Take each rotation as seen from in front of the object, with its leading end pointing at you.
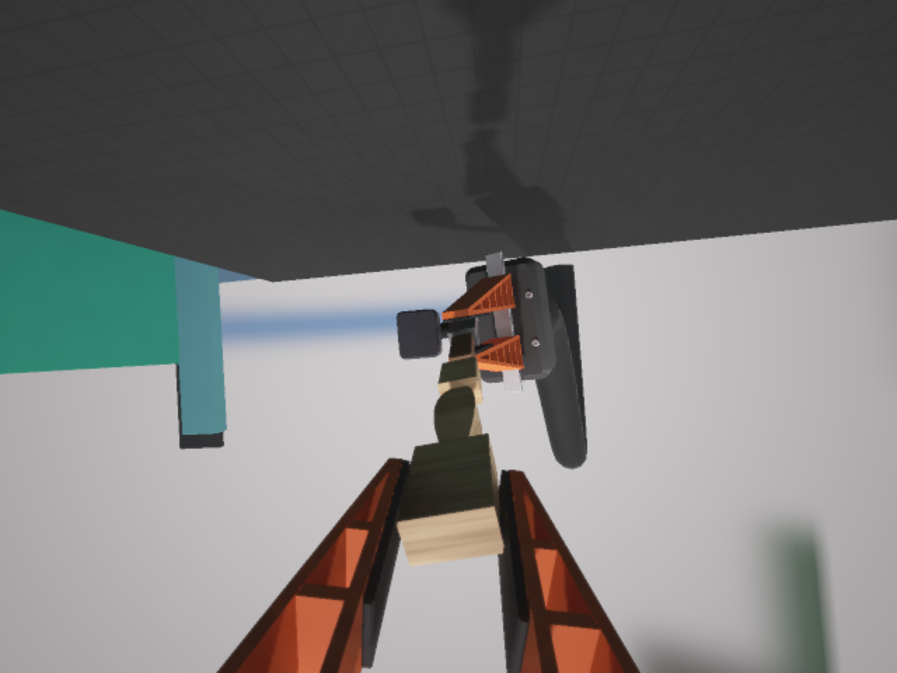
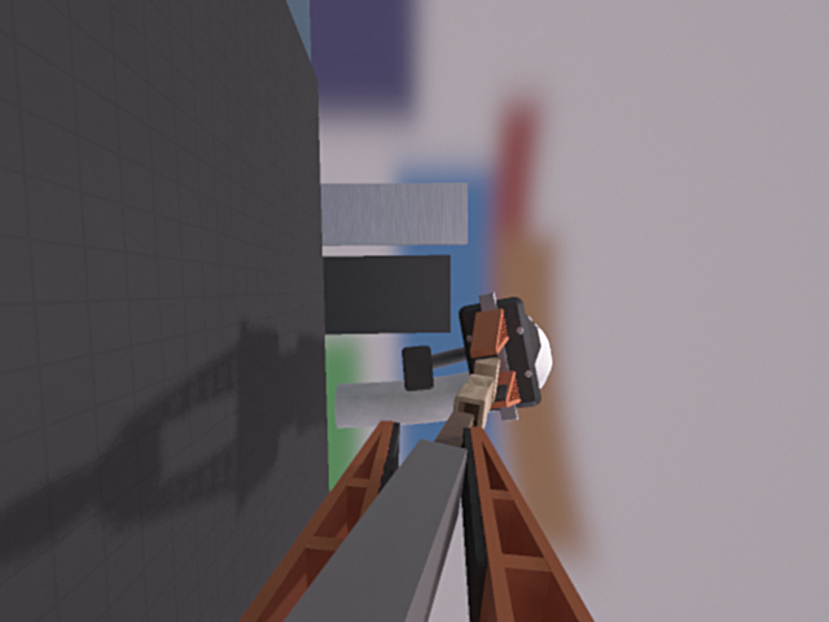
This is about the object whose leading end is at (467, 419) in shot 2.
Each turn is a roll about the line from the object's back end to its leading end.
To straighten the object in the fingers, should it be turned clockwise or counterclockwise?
counterclockwise

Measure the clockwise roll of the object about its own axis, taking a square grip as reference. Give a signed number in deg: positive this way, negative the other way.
+18

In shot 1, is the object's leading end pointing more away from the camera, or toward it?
away
